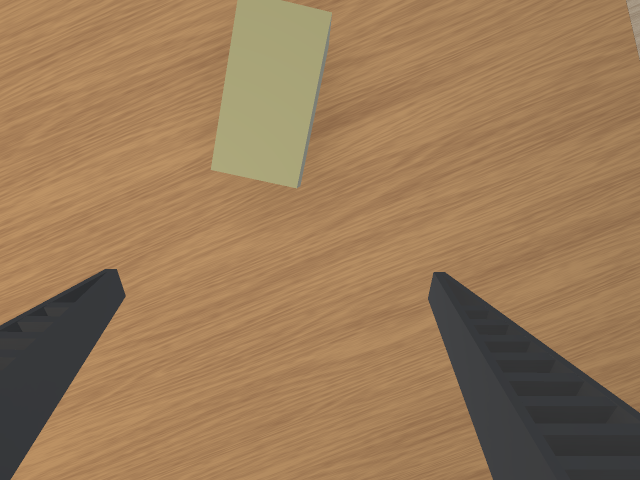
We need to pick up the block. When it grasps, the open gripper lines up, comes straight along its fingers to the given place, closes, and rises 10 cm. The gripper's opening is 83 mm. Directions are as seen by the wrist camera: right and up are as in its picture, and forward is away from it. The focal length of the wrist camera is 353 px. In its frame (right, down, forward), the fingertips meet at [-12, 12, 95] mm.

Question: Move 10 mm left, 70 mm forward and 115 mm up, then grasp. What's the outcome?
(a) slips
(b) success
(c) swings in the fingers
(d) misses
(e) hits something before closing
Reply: b

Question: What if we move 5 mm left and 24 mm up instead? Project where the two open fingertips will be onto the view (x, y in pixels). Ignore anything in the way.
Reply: [102, 192] and [411, 196]

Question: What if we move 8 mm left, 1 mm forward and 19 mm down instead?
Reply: [93, 351] and [400, 353]

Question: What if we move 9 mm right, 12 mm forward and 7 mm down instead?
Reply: [174, 300] and [449, 302]
